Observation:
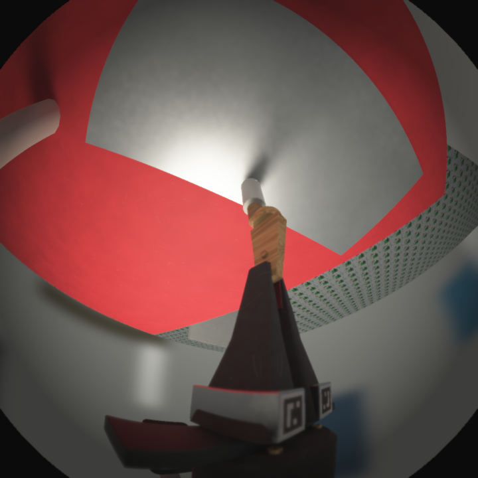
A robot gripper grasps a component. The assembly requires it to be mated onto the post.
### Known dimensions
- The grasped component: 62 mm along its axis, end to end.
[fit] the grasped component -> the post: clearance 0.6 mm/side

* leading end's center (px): x=267, y=218
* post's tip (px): x=257, y=223
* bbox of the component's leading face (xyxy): [253, 205, 282, 229]
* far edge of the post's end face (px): x=258, y=227
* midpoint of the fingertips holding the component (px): x=265, y=269
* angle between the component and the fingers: 5 degrees
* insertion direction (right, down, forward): [-0.04, -0.70, 0.71]
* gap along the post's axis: 2 mm
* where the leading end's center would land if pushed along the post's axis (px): x=267, y=216
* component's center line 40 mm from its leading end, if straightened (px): x=277, y=256

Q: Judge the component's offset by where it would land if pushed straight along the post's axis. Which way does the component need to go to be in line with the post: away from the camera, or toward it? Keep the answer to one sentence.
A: It needs to go away from the camera.

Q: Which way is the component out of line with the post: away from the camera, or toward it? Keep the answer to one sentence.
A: It is out of line toward the camera.

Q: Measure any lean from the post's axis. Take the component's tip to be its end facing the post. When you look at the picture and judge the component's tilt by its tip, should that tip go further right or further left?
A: The tip should go further left.

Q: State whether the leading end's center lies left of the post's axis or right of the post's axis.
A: right

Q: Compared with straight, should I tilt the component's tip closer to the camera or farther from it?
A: Closer to the camera.

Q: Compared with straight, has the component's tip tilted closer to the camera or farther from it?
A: Farther from the camera.
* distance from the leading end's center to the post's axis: 10 mm
